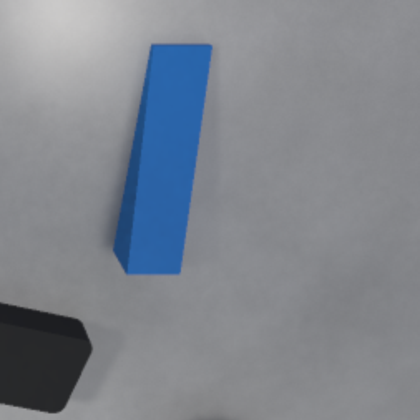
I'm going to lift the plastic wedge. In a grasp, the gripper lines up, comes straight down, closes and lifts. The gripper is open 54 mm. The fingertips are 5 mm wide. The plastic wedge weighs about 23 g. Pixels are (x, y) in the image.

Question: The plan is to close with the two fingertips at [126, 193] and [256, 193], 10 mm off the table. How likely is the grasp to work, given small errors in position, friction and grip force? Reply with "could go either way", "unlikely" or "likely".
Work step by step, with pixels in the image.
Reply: Way in: clear.
The fingers overlap it by 6 mm from their tips.
Width at the pads: 22 mm
Once gripped, the pads press on it head-on.
Weight: about 23 g
Center of mass: [157, 187], 2 mm horizontally from the middle of where it's gripped
The pads can hold that.
Answer: likely
